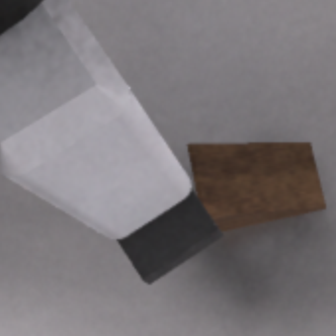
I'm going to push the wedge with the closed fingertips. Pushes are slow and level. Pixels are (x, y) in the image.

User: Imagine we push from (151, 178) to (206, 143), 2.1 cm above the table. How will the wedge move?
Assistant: It slides, and turns clockwise by about 25° (seen from above).
